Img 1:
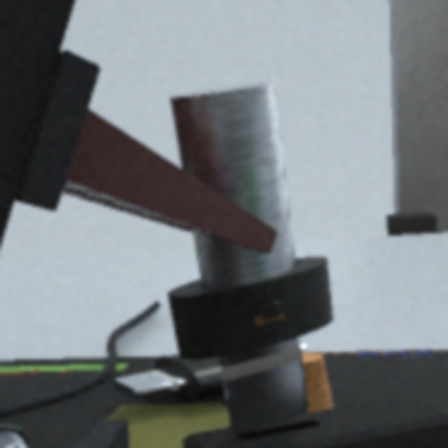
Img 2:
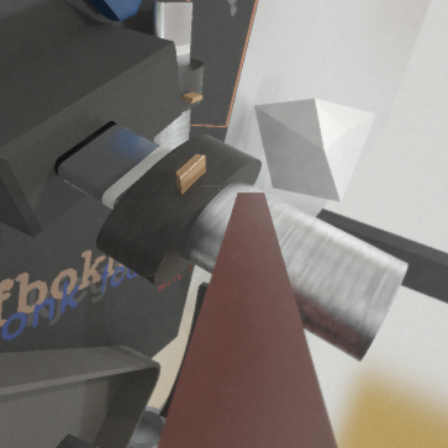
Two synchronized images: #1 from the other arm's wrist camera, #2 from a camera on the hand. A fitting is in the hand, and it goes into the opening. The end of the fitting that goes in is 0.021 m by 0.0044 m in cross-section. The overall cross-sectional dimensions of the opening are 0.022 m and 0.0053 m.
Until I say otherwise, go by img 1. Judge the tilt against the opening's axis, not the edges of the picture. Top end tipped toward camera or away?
toward

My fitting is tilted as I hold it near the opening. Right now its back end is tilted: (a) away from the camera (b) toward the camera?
b

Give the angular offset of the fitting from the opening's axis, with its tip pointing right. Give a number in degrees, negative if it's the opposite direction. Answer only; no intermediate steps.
3

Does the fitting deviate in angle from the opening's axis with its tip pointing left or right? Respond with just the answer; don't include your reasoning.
Right

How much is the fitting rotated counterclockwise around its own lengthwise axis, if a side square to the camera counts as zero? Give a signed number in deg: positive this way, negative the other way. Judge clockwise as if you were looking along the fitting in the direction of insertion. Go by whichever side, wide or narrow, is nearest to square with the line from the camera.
23

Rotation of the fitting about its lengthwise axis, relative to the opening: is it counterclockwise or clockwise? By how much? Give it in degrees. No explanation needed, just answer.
Counterclockwise, 5°

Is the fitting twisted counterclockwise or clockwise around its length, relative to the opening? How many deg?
Counterclockwise, 5°
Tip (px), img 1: (270, 420)
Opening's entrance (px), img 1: (278, 429)
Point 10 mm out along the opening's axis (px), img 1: (275, 390)
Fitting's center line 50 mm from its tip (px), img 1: (241, 215)
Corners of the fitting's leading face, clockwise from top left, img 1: (231, 428), (301, 406), (309, 411), (238, 434)
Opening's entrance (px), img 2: (88, 147)
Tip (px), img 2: (91, 150)
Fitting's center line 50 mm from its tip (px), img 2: (268, 246)
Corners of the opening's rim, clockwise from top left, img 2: (51, 162), (114, 117), (118, 135), (59, 180)
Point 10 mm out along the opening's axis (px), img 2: (120, 159)
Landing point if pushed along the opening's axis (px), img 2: (83, 147)
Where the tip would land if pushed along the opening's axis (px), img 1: (271, 429)
